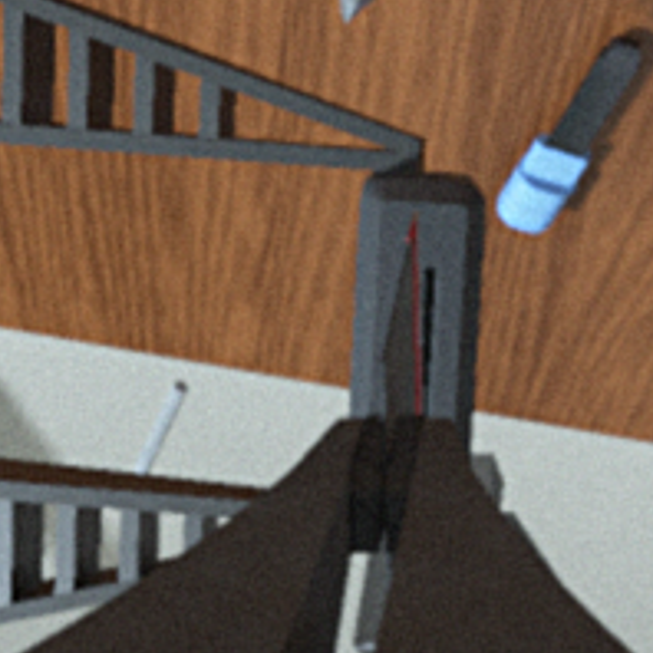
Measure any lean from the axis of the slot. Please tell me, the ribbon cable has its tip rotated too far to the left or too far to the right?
Too far to the right.

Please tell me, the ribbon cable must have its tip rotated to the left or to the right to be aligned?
To the left.

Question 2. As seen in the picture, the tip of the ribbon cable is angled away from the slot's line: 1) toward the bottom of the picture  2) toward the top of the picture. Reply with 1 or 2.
2

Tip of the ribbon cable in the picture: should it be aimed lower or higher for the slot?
lower

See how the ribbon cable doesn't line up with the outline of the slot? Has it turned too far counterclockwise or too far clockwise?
counterclockwise

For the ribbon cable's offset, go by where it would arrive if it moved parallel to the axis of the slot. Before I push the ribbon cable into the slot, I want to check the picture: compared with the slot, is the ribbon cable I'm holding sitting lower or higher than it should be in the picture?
higher

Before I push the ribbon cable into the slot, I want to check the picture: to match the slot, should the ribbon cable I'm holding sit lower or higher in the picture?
lower

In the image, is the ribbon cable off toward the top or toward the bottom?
Top

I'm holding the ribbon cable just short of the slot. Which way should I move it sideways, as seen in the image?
Right.
